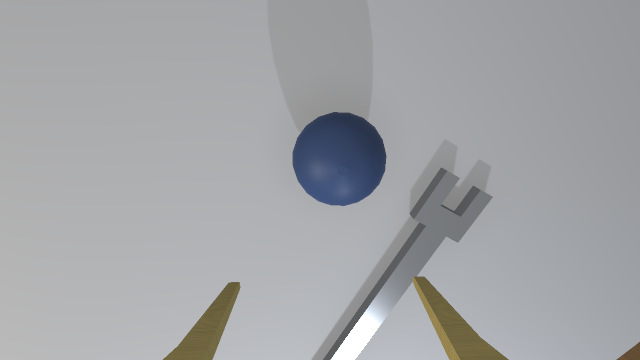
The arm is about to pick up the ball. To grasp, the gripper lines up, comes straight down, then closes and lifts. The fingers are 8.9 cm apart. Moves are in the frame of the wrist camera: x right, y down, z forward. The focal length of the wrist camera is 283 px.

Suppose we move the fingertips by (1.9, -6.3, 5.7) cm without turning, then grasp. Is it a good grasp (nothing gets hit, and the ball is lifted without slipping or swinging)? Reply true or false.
true
